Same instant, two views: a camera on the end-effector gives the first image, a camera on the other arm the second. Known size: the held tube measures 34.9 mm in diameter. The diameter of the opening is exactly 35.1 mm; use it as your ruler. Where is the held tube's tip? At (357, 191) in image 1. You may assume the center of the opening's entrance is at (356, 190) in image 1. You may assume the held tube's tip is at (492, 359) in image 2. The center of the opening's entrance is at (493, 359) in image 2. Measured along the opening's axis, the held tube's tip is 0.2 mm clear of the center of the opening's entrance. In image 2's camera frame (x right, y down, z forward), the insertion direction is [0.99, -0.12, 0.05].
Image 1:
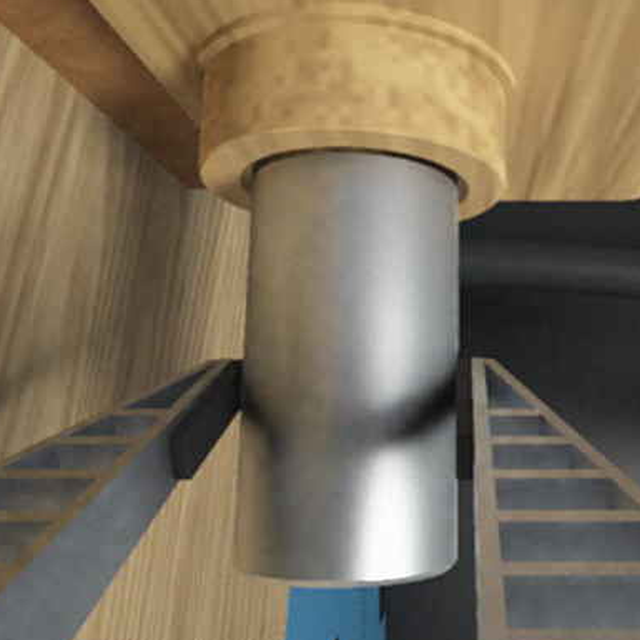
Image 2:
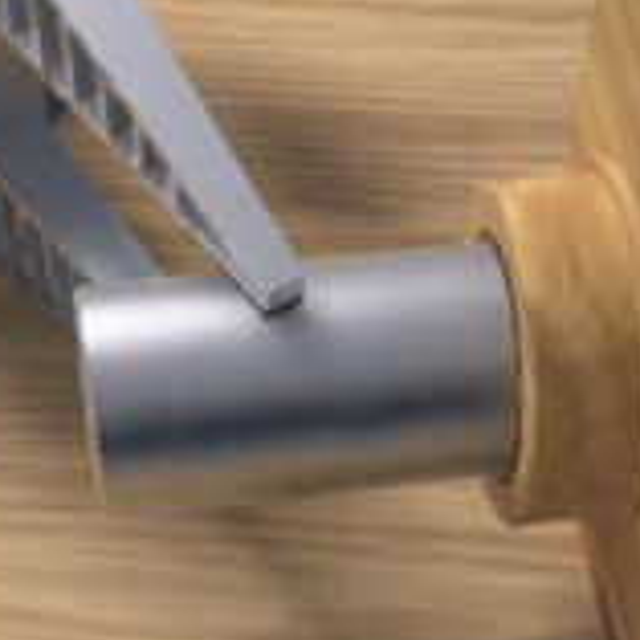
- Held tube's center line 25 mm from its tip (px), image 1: (353, 335)
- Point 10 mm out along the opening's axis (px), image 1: (355, 246)
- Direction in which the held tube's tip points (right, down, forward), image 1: [0.00, -0.99, 0.16]
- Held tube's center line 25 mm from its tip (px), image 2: (330, 378)
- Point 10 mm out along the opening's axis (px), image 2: (428, 366)
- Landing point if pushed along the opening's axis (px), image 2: (493, 359)
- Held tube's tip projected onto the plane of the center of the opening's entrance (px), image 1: (357, 190)

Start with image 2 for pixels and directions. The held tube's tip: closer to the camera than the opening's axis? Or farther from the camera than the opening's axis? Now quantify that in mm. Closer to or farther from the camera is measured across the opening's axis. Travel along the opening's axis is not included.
0.1 mm closer

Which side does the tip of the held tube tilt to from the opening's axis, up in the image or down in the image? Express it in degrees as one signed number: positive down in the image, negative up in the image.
0

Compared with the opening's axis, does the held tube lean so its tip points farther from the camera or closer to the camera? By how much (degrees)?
0°
